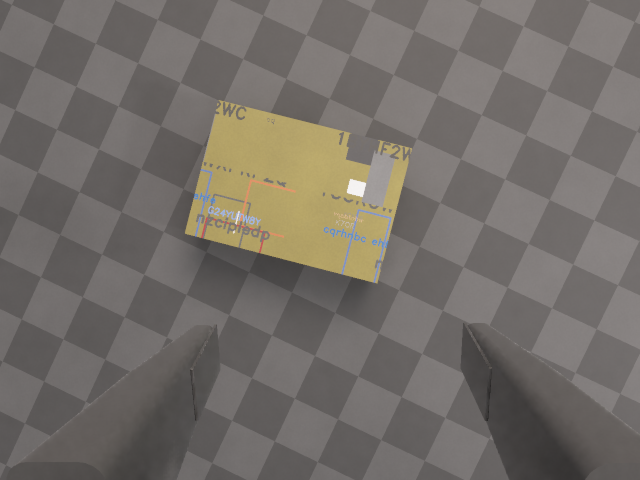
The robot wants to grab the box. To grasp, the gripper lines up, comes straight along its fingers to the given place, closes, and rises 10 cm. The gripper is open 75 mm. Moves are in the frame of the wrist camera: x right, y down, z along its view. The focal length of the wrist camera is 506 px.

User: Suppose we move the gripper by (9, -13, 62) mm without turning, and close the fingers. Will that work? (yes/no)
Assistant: no

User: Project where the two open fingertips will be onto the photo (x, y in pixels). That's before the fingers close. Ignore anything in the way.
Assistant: (267, 285) and (441, 283)
